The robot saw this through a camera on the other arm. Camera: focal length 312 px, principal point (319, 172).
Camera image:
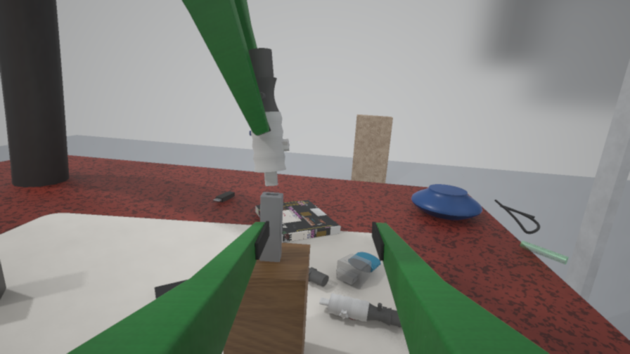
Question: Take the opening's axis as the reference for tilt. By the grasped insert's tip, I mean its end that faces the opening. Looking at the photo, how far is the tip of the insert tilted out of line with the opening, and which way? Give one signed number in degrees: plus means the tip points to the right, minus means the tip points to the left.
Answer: 6°
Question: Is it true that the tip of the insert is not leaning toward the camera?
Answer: No
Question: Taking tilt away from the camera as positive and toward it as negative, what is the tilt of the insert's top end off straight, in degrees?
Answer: +8°
